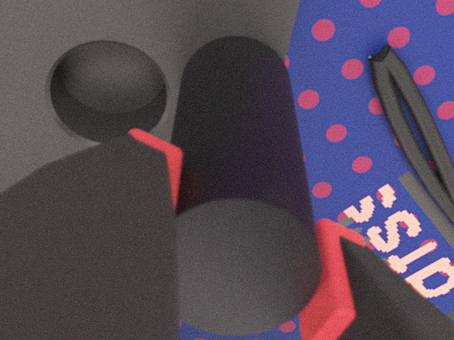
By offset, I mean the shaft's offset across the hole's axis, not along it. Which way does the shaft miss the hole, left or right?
right
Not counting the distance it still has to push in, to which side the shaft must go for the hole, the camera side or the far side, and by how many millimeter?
To the far side, 3.1 mm.
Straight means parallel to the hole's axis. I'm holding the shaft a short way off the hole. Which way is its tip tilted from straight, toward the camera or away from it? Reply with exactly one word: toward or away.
away
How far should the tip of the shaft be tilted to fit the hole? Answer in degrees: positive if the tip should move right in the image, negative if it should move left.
-4.7°
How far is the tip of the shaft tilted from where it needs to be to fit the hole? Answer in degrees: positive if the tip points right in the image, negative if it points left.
+4.7°
